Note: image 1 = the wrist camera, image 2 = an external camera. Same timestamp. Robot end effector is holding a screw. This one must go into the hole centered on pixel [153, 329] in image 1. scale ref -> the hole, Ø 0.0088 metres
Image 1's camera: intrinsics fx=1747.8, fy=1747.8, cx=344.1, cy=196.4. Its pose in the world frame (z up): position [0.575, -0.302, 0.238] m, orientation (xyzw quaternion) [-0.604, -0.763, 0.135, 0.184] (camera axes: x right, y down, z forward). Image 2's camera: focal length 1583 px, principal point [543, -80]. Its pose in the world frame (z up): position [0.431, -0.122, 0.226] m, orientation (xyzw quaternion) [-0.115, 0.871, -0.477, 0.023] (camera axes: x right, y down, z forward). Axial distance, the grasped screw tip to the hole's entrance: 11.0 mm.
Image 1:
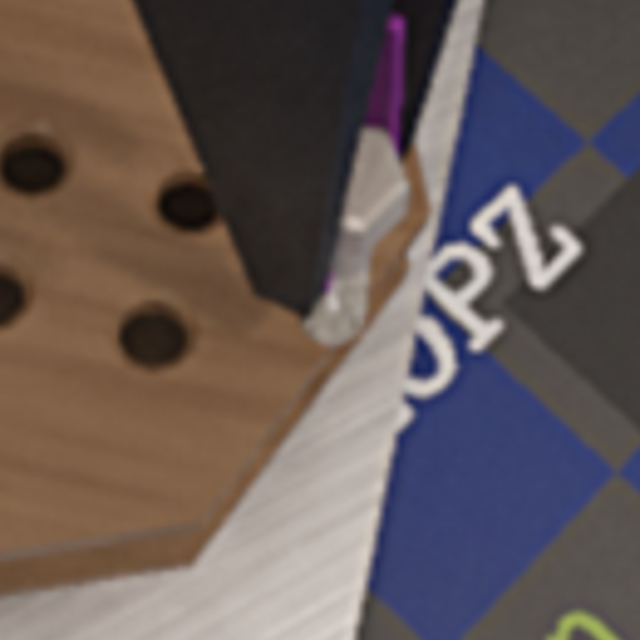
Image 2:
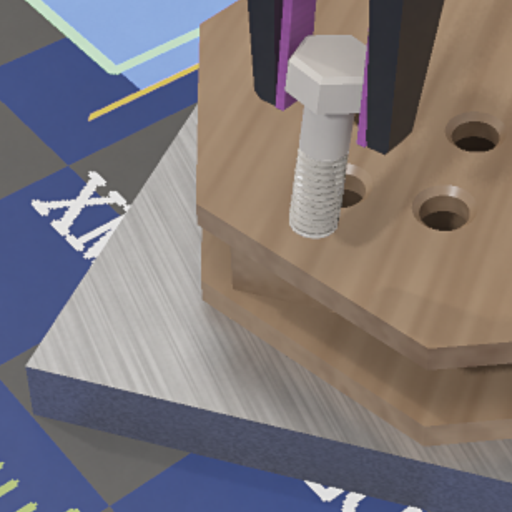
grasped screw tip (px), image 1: [332, 316]
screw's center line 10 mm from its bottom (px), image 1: [334, 274]
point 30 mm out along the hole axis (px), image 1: [158, 229]
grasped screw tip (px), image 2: [313, 223]
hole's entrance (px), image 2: [340, 185]
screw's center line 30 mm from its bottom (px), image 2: [335, 67]
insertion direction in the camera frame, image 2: [-0.07, 0.84, 0.54]
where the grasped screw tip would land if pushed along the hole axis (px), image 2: [313, 273]
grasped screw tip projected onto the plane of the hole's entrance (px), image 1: [322, 349]

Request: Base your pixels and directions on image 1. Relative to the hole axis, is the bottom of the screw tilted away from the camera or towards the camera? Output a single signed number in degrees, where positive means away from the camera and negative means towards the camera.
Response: -6

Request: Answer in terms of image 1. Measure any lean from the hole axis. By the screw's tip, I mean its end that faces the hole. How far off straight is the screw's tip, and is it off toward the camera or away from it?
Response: 6°, toward the camera

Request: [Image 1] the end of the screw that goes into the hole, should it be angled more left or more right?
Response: left

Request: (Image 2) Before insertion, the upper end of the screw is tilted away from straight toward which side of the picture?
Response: Right

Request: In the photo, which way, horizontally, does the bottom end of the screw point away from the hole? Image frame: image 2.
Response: Left
